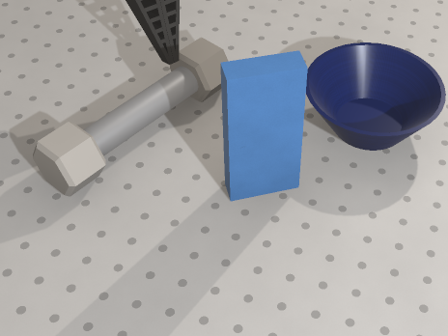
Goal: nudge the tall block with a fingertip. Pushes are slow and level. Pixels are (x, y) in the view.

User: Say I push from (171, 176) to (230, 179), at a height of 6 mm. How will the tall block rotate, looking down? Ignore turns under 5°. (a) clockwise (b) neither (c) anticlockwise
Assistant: b
